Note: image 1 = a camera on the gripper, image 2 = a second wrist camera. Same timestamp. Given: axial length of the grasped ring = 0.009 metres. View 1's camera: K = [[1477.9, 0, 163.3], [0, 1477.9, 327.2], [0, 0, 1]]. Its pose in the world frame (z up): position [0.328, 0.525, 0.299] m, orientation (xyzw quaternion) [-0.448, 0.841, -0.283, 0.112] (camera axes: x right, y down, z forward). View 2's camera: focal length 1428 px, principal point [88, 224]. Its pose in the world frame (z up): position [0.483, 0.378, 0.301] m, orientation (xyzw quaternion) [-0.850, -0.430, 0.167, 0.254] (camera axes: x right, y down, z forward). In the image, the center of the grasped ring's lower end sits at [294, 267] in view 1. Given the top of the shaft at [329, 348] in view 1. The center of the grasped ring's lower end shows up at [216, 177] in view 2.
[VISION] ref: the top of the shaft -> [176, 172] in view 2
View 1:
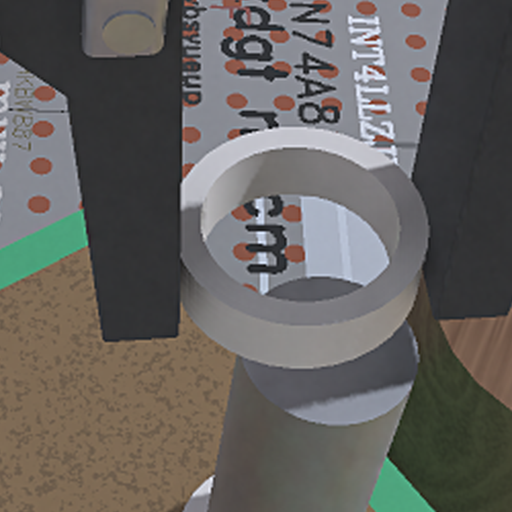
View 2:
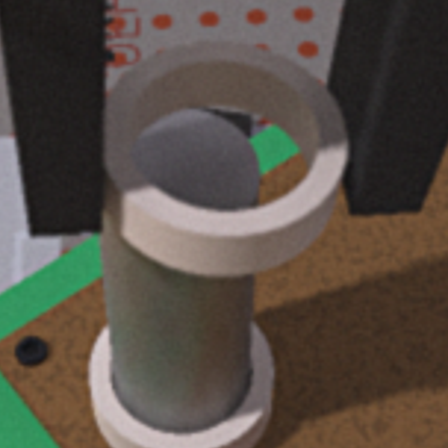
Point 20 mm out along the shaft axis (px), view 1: [358, 244]
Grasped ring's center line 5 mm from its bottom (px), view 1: [297, 240]
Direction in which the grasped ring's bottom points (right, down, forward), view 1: [0.00, 0.58, 0.82]
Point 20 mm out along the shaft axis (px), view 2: [173, 69]
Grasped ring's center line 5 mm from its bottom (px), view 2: [219, 151]
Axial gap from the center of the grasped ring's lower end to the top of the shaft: 7.2 mm
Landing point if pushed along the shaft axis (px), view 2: [216, 211]
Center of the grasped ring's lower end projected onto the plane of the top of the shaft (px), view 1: [286, 303]
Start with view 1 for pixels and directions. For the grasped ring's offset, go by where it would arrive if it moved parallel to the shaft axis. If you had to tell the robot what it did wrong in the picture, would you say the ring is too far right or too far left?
I'd say it's too far left.
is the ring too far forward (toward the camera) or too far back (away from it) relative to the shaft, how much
too far back, 5.0 mm
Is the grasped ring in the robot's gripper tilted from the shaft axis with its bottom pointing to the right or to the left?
Right
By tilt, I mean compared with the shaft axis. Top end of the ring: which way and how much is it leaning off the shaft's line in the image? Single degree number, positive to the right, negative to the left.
-4°
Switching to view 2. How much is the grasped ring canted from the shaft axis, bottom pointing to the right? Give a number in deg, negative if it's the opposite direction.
-4
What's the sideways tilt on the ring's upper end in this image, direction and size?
Right, 4°
